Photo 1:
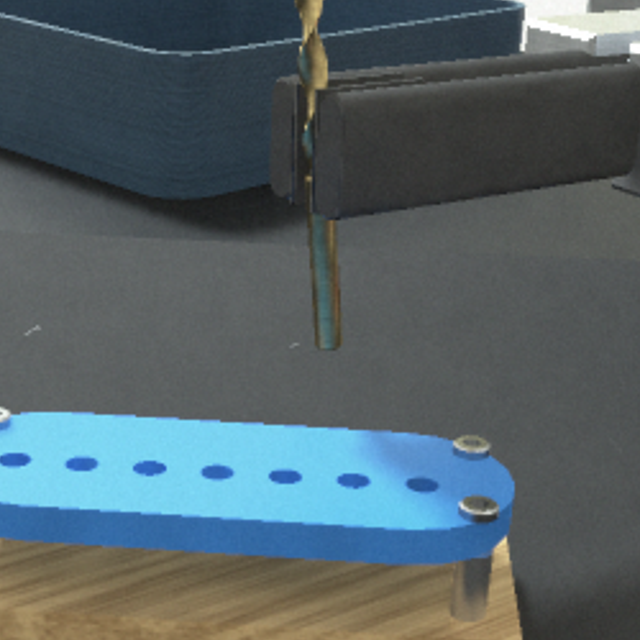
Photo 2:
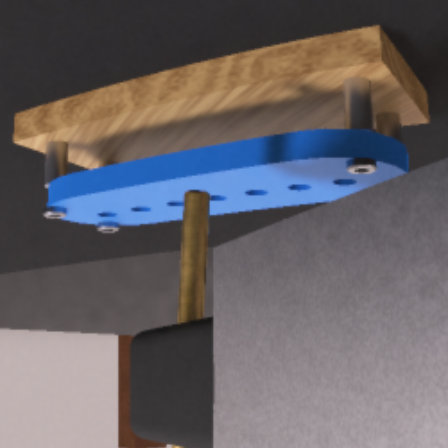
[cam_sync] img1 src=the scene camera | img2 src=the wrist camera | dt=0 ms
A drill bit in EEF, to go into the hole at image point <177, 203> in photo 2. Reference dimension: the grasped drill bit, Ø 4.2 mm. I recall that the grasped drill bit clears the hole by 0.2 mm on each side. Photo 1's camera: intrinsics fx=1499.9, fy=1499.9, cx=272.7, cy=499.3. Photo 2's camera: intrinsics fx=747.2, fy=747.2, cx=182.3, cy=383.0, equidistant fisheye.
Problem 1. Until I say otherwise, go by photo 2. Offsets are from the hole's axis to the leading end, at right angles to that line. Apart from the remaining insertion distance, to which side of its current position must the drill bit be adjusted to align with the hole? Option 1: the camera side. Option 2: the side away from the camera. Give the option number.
2

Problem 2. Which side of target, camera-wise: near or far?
Near.

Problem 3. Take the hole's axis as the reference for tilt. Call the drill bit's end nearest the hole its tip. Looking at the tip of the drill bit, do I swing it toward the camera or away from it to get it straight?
Away

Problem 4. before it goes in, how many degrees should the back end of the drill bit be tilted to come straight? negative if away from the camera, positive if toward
+6°

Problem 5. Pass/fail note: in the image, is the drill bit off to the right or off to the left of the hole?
Off to the right

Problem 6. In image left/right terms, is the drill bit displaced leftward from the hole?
No

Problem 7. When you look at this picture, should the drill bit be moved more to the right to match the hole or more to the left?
left

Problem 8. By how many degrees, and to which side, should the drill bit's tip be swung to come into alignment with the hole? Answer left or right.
3 degrees, left
